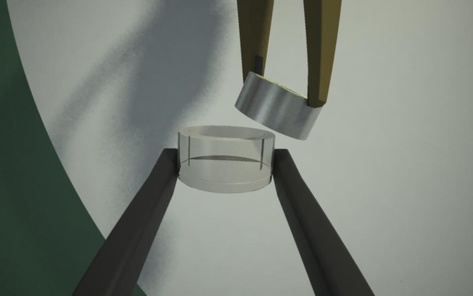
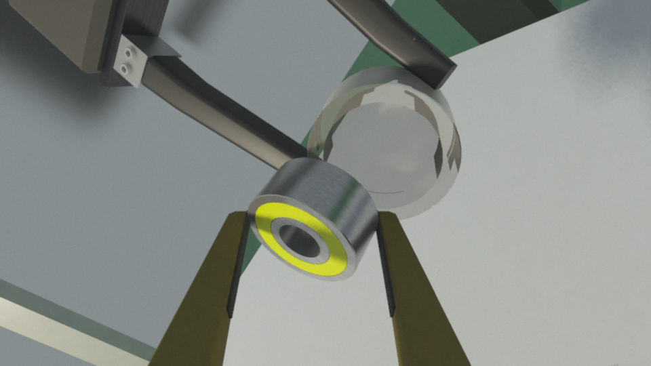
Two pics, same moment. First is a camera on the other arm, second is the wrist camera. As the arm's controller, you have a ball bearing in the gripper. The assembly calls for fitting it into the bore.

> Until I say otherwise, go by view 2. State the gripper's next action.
Tilt the ball bearing's rear end 14 degrees to the right and 17 degrees toward the viewer, pivoting on its leading end. Shift the ball bearing 14.6 mm to the right and 17.0 mm toward the viewer. Then guide it straight in.
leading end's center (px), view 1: (271, 121)
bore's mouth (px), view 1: (226, 131)
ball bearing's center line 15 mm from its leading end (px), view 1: (284, 92)
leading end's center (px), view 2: (324, 203)
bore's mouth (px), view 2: (381, 159)
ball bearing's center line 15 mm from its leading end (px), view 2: (303, 236)
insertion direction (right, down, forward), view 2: [0.18, -0.50, 0.85]
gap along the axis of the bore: 7.2 mm
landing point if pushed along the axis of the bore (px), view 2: (328, 192)
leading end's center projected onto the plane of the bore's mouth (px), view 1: (270, 135)
